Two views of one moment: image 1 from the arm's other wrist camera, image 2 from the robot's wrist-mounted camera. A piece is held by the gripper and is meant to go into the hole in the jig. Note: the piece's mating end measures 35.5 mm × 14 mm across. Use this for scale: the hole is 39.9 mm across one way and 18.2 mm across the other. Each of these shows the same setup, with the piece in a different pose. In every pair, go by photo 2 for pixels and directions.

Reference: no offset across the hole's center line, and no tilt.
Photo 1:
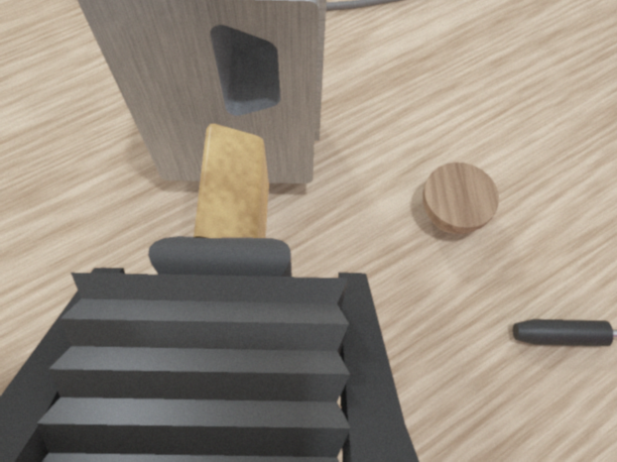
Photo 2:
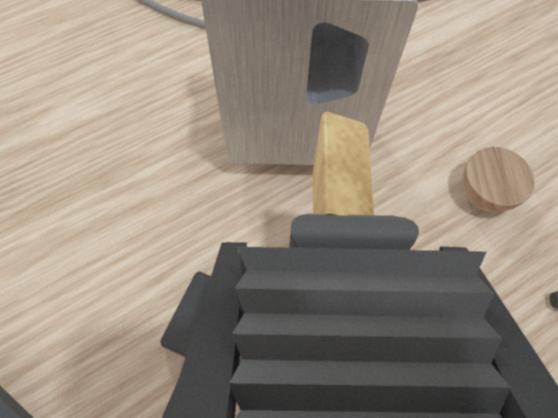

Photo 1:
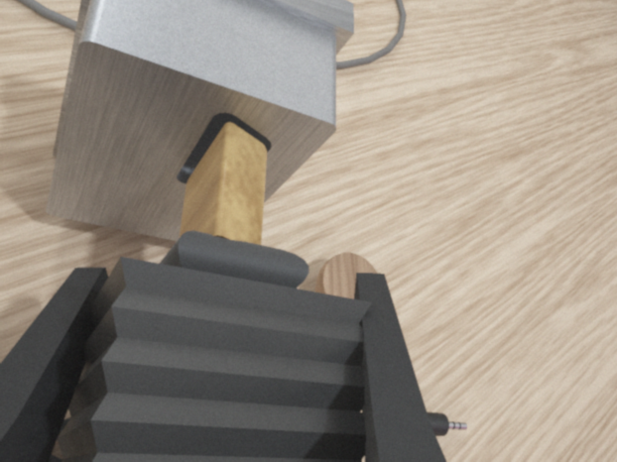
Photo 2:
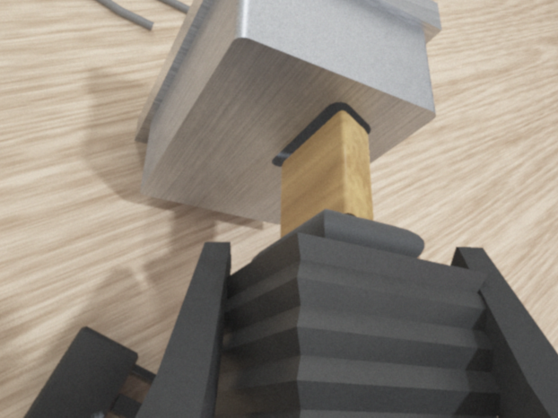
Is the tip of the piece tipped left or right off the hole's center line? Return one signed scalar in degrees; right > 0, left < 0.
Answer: 0
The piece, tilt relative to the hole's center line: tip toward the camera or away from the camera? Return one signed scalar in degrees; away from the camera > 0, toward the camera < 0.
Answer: 0
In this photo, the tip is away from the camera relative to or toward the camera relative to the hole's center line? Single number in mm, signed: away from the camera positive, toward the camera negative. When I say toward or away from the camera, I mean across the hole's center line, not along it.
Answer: -0.4
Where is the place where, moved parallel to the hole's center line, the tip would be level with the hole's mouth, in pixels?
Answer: (327, 142)
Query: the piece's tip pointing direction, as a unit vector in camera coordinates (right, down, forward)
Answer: [0.01, -0.90, 0.43]

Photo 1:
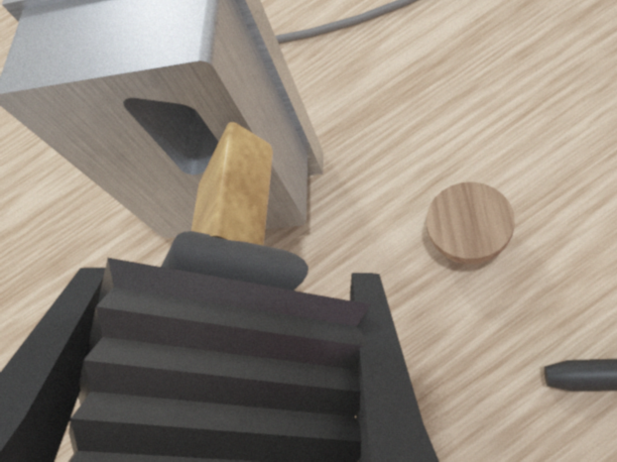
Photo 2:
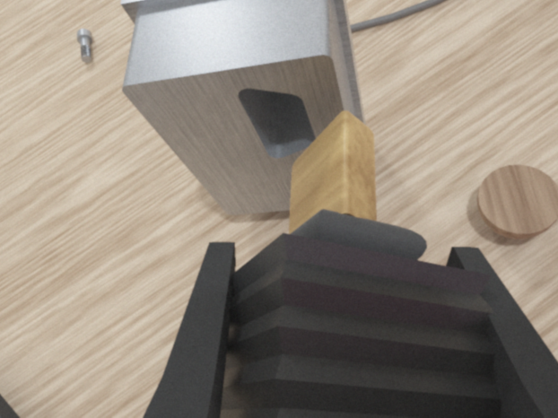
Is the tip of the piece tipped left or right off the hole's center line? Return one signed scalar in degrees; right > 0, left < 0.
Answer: 2
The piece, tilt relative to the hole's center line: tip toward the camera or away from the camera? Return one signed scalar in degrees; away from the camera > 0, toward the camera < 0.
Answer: 0
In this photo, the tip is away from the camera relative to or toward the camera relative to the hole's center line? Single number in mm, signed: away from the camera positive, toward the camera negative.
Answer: -2.4
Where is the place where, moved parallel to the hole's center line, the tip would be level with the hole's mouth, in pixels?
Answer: (334, 119)
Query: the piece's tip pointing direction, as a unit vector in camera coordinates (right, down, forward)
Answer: [0.05, -0.91, 0.42]

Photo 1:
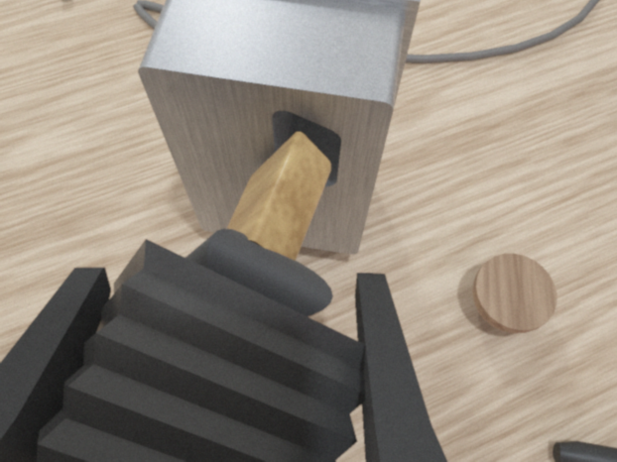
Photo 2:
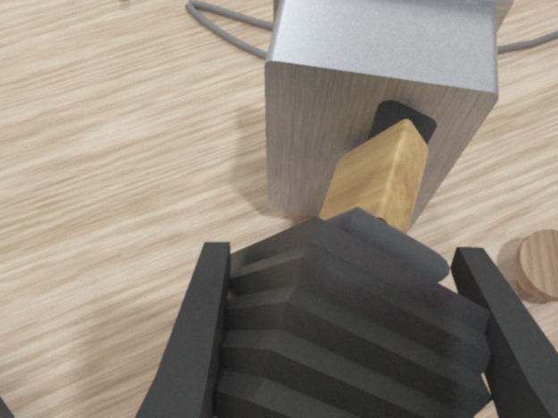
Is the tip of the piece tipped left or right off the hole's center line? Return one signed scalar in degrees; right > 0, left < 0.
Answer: 10
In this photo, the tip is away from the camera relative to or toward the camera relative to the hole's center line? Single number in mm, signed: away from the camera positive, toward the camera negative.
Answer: -1.5
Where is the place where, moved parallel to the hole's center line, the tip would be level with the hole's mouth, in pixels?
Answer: (387, 139)
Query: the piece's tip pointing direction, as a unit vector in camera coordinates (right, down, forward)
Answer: [0.33, -0.86, 0.40]
